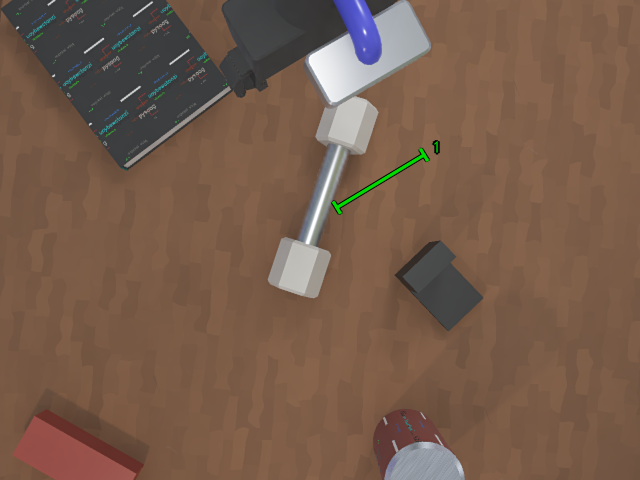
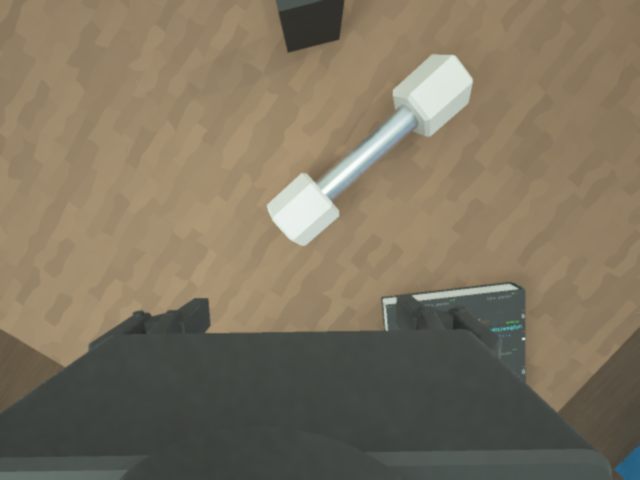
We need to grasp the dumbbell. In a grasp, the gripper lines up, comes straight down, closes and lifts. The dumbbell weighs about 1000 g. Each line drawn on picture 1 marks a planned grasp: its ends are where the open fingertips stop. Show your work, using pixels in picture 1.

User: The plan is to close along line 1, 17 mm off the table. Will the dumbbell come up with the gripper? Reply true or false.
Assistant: Open fingertips: [336, 207] and [424, 154]
Way in: a finger hits the dumbbell at [326, 203].
Answer: false
